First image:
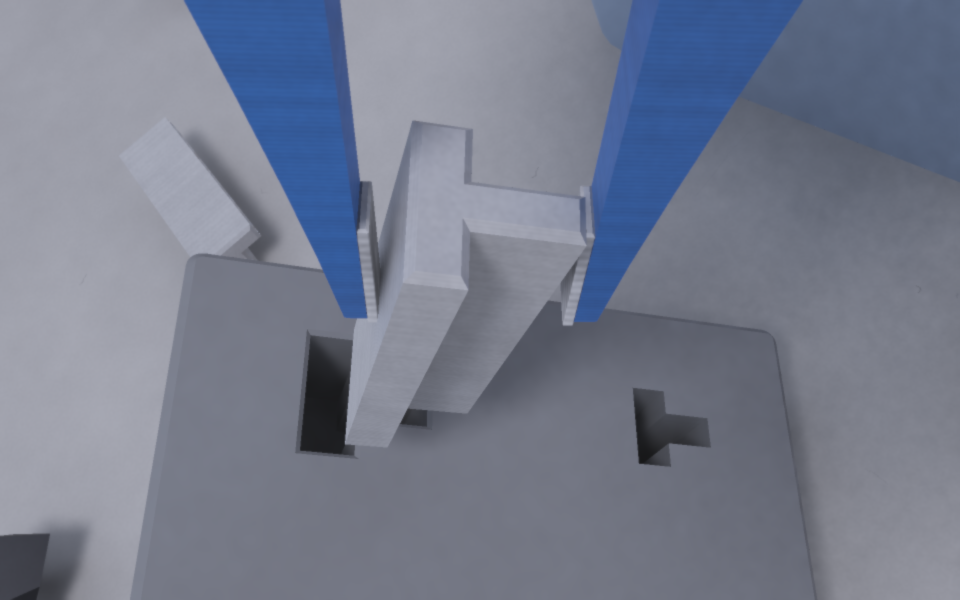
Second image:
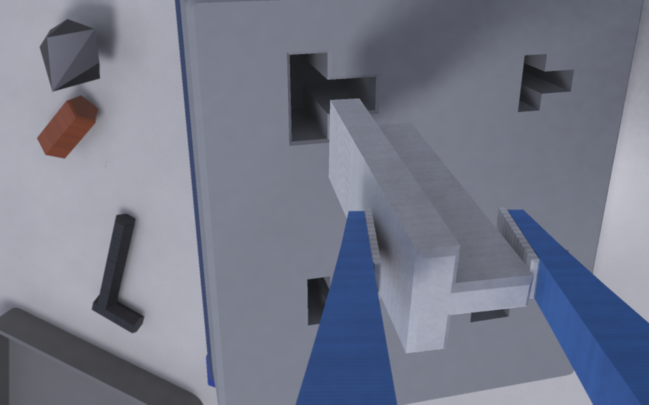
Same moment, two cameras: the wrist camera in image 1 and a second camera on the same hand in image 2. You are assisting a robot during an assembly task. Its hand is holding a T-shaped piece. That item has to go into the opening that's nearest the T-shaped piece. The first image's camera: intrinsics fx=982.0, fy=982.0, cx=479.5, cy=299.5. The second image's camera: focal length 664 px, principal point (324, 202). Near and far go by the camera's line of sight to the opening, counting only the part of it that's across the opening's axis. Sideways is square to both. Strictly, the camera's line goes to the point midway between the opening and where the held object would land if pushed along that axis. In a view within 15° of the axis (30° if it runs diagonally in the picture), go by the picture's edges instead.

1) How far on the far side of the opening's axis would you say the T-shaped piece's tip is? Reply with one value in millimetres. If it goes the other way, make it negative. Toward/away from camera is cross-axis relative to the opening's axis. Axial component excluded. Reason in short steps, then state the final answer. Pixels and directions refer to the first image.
The first image: tip at (408, 392), opening at (368, 396)
The second image: tip at (369, 135), opening at (334, 97)
Let g be the gap along the axis, d the offset away from the first image's camera, and s the offset to the right in the first image
s ≈ 5.7 mm
In the first image it looks 3.0 mm out along the axis: 0.41 g + 0.91 d - 0.04 s = 3.0
In the second image it looks 11.6 mm out along the axis: 0.36 g - 0.38 d + 0.85 s = 11.6
Solving: g = 15.3 mm, d = -3.3 mm
Answer: -3.3
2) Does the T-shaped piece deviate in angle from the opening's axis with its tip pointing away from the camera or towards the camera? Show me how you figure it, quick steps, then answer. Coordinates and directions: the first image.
If it were straight, the T-shaped piece would be seen about 26° from end-on
It's seen about 20° from end-on
Its back end leans 26 - 20 = 6° towards the camera, so its tip points away from the camera
Answer: Away
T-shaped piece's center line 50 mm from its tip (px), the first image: (475, 255)
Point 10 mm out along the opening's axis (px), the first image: (378, 372)
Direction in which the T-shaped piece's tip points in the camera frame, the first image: [-0.22, 0.39, 0.89]
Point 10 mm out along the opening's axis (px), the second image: (345, 108)
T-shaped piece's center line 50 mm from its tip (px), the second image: (446, 256)
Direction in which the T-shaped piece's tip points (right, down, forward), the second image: [-0.19, -0.48, 0.86]
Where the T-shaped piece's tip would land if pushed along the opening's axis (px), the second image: (350, 116)
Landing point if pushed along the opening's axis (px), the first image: (389, 426)
